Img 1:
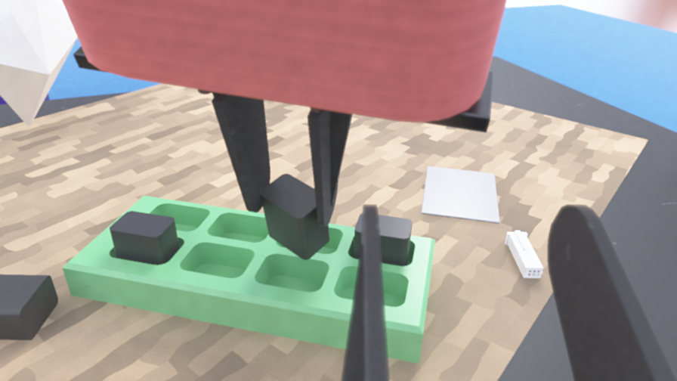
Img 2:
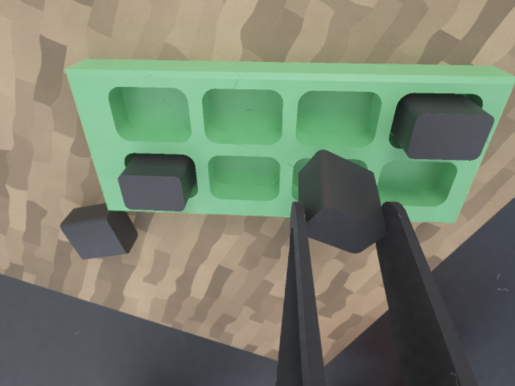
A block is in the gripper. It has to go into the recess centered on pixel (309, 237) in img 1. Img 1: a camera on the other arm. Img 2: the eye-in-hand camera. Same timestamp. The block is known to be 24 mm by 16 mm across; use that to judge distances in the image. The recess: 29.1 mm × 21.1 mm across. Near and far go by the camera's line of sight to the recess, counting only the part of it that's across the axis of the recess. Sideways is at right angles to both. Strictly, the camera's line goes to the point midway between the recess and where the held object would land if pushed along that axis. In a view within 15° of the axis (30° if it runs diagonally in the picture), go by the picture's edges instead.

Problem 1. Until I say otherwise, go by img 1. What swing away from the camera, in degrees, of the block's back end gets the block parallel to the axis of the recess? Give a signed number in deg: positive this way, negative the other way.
13
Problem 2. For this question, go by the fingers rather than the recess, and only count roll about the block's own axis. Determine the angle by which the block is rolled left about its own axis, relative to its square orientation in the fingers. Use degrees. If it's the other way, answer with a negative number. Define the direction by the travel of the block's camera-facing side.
27
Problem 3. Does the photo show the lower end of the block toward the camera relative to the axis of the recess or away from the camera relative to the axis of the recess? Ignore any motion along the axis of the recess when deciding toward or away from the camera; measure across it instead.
toward
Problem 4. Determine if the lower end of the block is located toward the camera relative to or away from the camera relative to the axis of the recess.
toward
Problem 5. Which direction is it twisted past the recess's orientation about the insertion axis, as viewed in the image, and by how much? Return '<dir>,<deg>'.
clockwise,28
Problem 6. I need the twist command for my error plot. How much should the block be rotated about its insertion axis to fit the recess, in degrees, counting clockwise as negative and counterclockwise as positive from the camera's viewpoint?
28°
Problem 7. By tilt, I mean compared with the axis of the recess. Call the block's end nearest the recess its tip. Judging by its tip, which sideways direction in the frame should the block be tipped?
Left
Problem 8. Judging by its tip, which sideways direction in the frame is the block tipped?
Right
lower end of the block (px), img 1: (299, 236)
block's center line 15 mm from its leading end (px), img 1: (295, 212)
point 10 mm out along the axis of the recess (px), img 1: (309, 219)
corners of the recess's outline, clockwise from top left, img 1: (287, 221), (345, 229), (334, 255), (272, 245)
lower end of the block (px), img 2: (335, 175)
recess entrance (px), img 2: (337, 120)
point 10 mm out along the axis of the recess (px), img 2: (341, 131)
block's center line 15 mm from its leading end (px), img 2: (339, 207)
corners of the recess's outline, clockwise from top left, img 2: (298, 90), (384, 92), (372, 148), (294, 145)
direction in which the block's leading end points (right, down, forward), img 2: [0.07, -0.74, 0.67]
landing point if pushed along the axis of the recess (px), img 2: (331, 160)
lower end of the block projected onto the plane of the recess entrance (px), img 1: (299, 258)
